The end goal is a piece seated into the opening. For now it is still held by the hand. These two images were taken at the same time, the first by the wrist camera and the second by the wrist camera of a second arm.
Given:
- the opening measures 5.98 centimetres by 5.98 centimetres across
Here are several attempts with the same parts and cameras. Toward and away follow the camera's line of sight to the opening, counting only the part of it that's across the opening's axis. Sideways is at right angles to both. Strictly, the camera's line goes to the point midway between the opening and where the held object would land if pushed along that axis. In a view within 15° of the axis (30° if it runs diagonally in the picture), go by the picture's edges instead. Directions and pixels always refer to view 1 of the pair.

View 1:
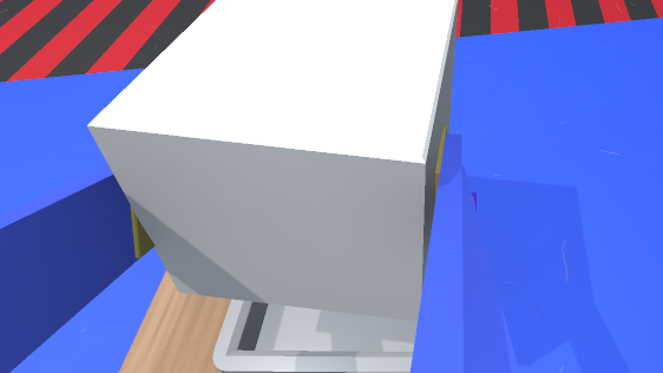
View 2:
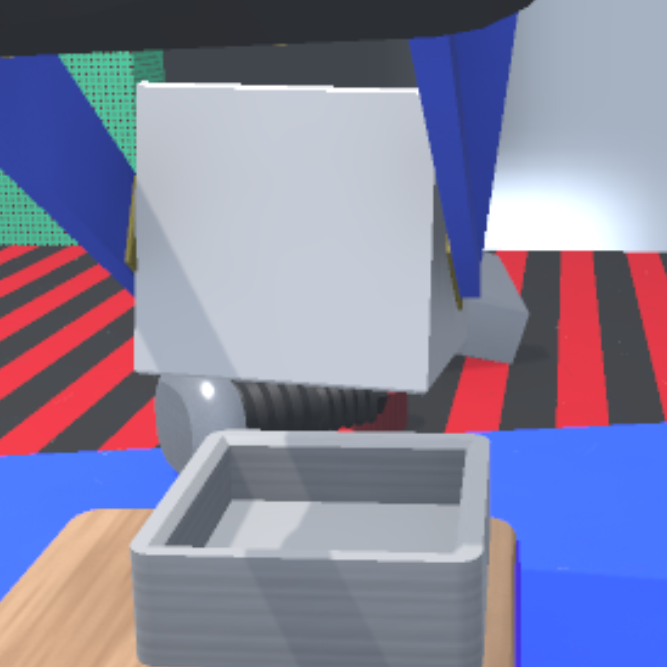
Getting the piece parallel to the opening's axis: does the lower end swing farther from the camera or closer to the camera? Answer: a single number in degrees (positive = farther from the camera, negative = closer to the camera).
4

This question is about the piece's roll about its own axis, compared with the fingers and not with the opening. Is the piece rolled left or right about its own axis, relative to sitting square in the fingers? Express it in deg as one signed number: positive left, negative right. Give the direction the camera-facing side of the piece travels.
5

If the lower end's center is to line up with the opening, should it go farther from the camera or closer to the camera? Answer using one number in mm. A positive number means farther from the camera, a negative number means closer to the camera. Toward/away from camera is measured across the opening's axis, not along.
1.6

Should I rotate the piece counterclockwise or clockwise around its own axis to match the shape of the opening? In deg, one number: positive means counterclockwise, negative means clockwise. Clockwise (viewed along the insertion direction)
5

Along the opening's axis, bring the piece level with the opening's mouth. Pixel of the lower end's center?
[350, 256]

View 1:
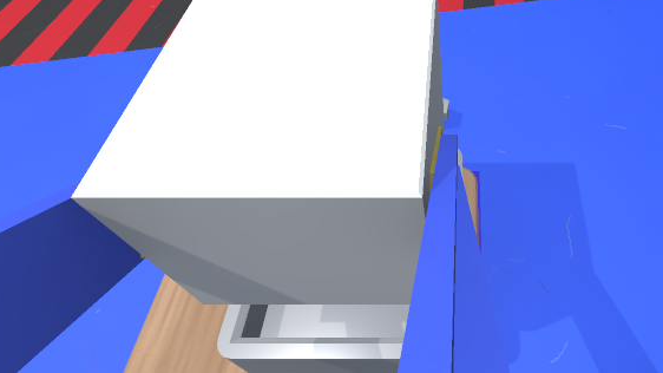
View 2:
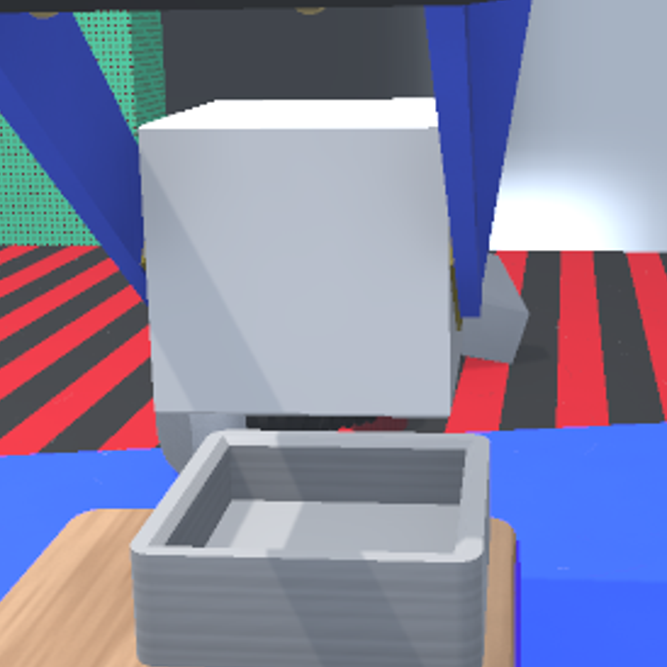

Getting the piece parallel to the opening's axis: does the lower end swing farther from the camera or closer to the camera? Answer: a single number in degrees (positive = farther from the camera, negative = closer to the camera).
0

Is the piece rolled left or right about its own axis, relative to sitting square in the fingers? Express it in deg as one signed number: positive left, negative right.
0

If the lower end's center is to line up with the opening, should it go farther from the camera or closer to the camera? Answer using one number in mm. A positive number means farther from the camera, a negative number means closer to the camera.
0.0

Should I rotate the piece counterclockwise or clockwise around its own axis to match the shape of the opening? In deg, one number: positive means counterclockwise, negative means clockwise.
0

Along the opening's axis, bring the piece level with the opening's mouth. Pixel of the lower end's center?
[356, 235]

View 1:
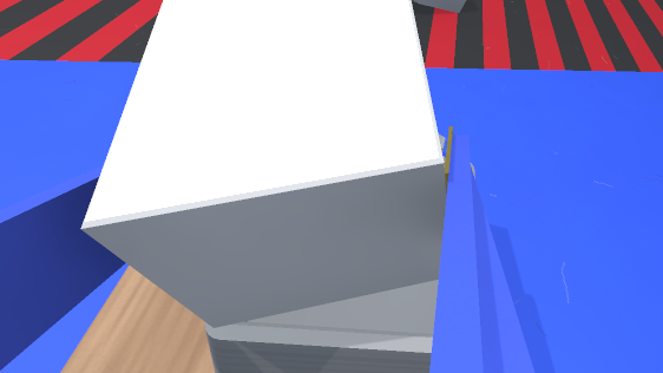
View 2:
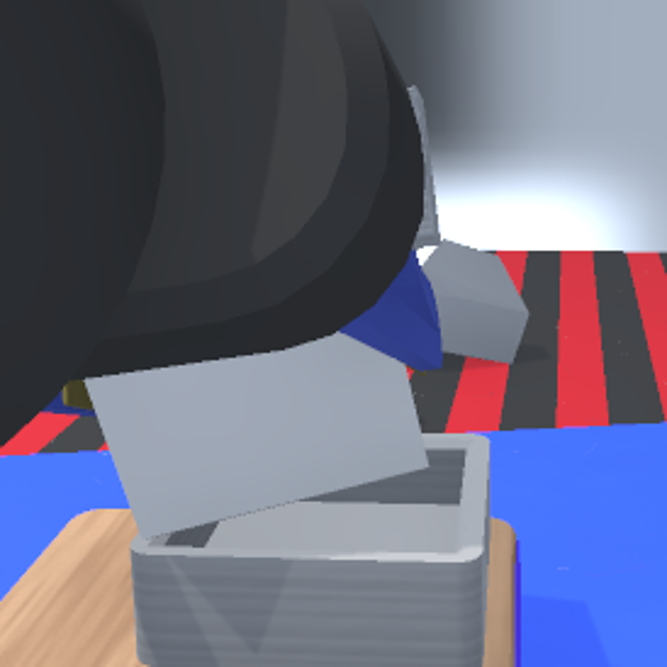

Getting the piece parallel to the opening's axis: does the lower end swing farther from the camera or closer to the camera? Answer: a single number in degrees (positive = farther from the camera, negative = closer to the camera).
-13

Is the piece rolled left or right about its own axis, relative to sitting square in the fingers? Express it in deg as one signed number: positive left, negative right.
-12

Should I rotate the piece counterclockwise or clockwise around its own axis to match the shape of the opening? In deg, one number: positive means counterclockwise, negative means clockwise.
-12

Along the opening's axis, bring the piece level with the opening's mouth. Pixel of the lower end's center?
[333, 228]

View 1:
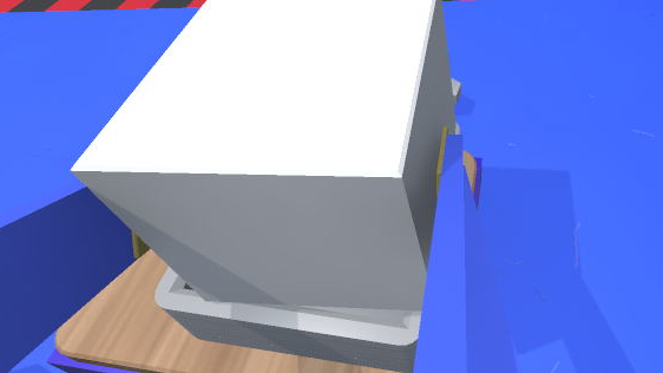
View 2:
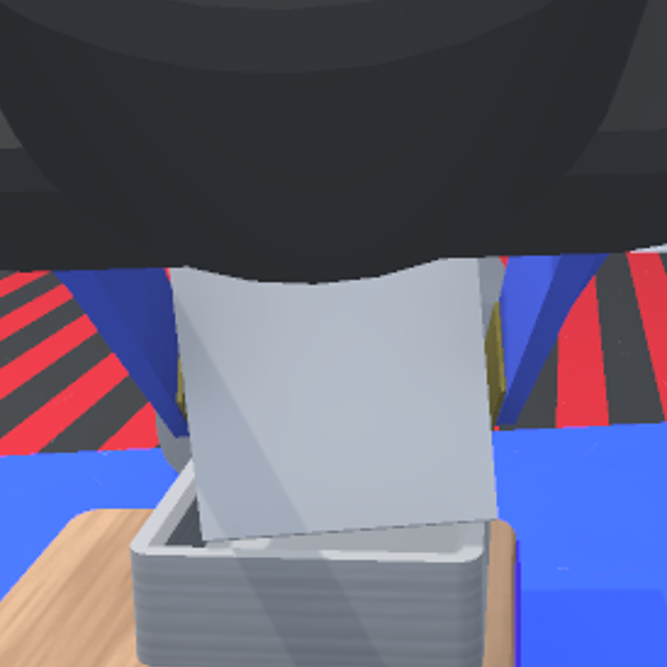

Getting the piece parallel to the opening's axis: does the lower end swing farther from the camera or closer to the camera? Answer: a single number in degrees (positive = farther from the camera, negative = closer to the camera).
3

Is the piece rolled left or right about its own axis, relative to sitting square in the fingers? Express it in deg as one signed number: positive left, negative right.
4

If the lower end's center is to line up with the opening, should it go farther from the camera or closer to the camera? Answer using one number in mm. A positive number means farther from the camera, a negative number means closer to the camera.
5.5

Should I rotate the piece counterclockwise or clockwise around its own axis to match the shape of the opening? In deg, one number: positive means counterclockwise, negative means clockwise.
-4

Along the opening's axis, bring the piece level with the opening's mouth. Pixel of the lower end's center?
[350, 206]

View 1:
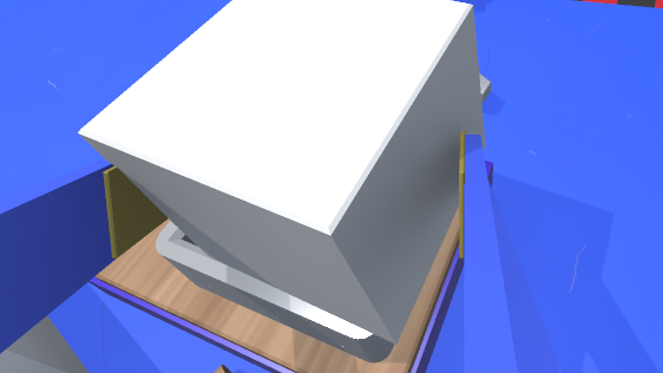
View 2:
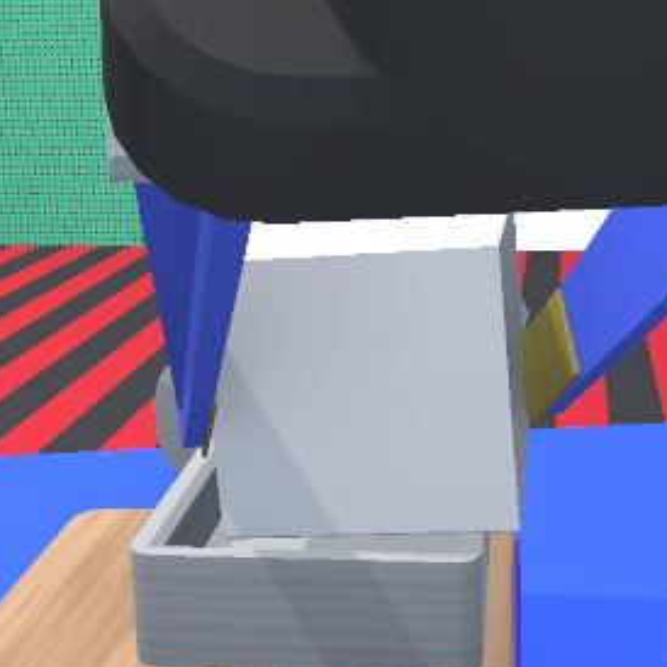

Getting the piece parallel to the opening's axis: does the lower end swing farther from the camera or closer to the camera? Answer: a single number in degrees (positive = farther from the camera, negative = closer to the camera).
3

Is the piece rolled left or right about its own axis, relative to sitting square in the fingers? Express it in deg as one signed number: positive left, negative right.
22

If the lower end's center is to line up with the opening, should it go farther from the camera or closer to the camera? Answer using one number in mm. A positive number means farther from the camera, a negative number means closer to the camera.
13.6

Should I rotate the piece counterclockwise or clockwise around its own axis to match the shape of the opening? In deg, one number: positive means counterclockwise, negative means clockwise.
2

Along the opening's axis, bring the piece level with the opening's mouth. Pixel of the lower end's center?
[359, 205]
